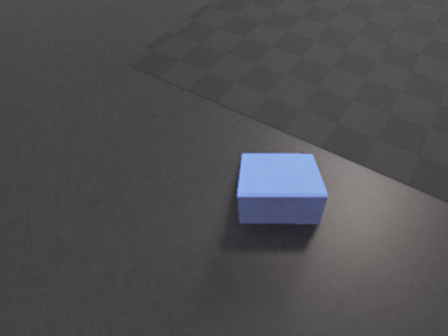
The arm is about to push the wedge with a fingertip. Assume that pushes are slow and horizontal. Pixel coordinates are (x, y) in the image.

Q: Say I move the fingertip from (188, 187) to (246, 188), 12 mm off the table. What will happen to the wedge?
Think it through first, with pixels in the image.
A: In the image, it goes mostly right.
The center of mass is at (279, 187).
The push's line passes through the center of mass.
Pushing right, through the center of mass, slides it with almost no turn.
Answer: It slides along with almost no turn.
